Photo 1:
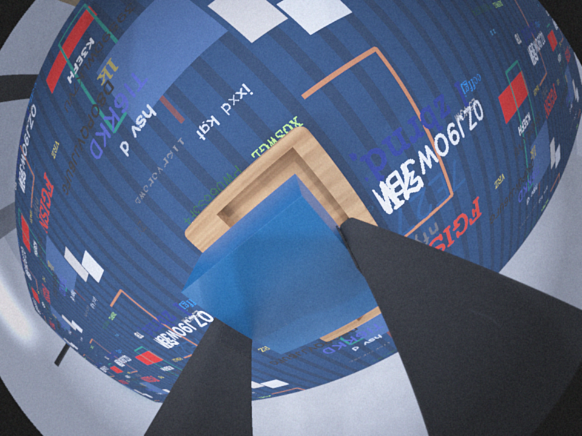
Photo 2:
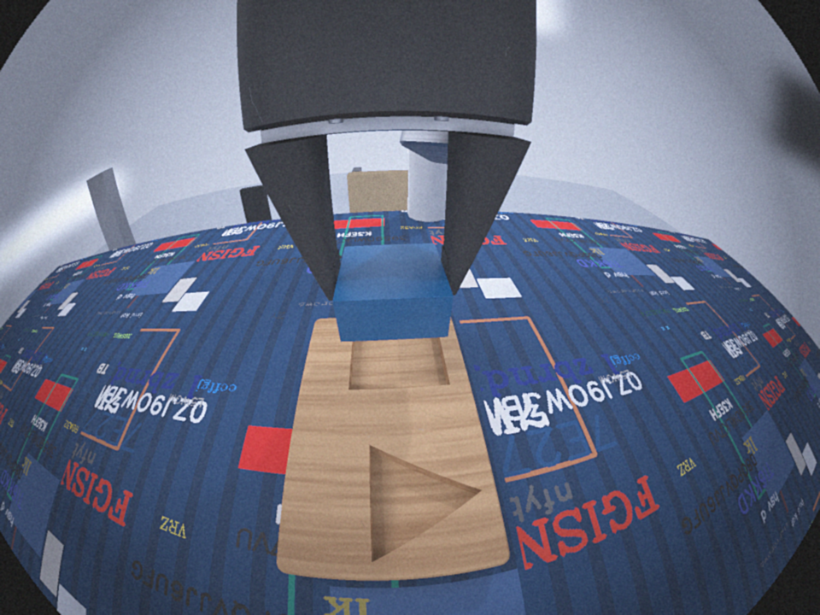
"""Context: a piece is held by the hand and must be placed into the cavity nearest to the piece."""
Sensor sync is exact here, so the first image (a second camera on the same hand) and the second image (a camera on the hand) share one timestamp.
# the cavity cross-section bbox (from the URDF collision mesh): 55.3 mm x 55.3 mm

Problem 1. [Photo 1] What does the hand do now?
It's lined up and straight, so slide it straight in.
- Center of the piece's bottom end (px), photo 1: [286, 260]
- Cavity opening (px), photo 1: [286, 219]
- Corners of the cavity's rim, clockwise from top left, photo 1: [216, 214], [292, 146], [353, 223], [281, 274]
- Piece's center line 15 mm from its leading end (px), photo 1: [287, 285]
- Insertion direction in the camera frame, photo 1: [-0.03, -0.40, 0.92]
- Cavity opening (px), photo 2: [396, 350]
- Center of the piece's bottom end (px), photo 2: [392, 306]
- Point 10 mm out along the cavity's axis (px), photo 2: [396, 339]
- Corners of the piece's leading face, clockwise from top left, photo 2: [349, 282], [432, 278], [448, 337], [340, 342]
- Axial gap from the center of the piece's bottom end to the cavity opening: 35.1 mm
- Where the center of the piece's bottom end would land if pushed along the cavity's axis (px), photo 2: [394, 352]
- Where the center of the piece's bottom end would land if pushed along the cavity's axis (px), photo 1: [284, 222]

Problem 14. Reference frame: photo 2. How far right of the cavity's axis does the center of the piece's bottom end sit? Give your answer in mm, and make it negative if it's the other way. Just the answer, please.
-1.8

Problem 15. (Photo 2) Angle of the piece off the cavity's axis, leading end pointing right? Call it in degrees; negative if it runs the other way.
0.0
